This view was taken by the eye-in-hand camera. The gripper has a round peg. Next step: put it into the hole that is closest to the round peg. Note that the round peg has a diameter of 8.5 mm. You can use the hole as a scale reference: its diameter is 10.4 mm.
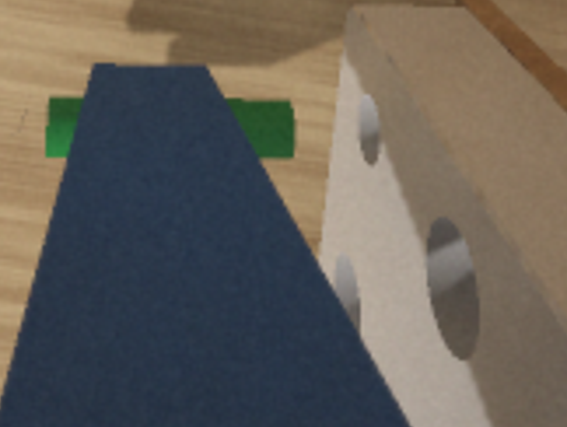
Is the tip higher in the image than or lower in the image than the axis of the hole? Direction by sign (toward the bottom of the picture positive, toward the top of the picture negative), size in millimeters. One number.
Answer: 0.0

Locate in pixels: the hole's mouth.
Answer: [368, 129]

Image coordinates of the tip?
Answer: [289, 129]

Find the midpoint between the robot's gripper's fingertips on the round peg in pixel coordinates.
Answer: [147, 113]

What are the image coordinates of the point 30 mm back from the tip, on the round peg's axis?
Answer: [85, 127]

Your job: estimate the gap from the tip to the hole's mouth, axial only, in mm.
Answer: 12.0 mm

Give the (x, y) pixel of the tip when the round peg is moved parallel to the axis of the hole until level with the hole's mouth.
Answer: [368, 130]
